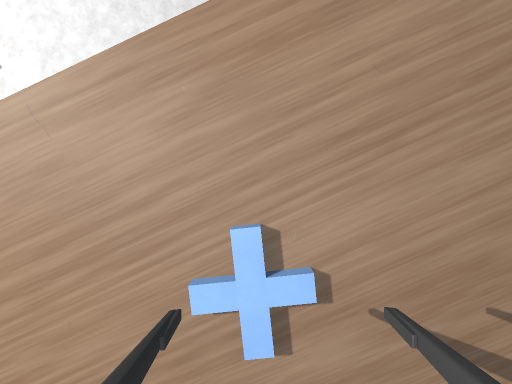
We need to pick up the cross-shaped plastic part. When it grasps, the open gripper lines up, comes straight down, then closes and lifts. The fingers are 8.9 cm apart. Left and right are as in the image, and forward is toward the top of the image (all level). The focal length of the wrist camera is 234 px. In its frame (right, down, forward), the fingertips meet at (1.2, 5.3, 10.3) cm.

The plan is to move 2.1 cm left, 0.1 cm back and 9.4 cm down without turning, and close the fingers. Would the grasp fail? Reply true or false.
false

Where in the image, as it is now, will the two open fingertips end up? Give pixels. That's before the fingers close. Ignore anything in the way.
(193, 251) and (298, 250)

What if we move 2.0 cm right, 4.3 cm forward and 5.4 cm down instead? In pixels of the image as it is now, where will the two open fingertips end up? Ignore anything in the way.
(236, 204) and (371, 202)

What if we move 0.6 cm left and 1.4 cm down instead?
(179, 297) and (355, 295)

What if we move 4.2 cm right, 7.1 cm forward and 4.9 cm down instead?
(270, 161) and (411, 159)

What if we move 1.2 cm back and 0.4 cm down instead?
(185, 334) and (377, 333)

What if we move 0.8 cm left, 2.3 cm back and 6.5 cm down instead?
(199, 294) and (322, 292)

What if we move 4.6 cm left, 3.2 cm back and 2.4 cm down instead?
(114, 345) and (274, 343)

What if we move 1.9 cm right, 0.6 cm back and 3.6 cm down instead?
(233, 289) and (383, 288)

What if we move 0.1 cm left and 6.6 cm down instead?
(209, 262) and (332, 261)
